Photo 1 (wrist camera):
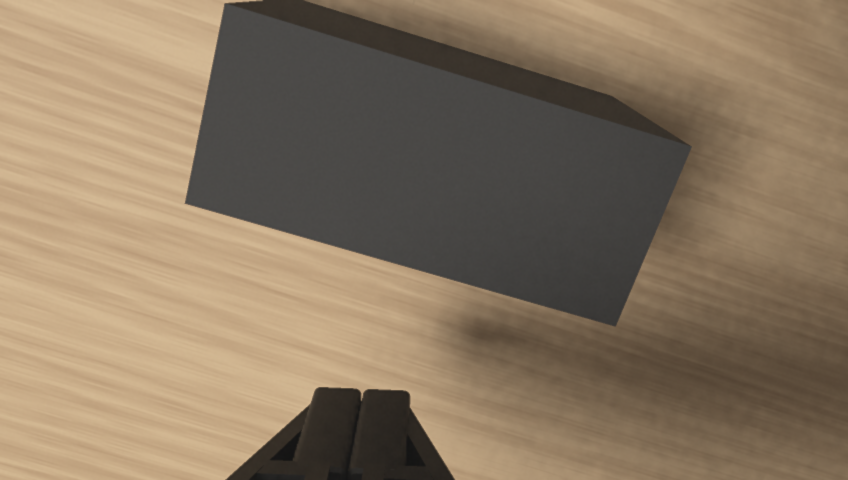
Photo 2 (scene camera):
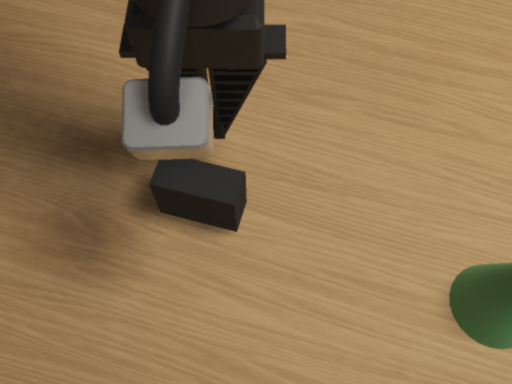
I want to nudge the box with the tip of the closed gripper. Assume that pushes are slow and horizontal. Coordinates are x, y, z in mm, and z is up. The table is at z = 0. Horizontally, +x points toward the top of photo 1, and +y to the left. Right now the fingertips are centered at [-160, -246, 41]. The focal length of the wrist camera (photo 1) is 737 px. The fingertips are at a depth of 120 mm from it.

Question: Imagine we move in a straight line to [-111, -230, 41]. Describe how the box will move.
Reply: It slides, and turns clockwise by about 30° (seen from above).

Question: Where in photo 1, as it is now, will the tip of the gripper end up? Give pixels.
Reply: [239, 131]

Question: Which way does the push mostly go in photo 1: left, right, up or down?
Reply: up

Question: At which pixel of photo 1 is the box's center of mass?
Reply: [434, 140]

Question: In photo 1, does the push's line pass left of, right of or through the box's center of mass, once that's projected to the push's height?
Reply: Left of it
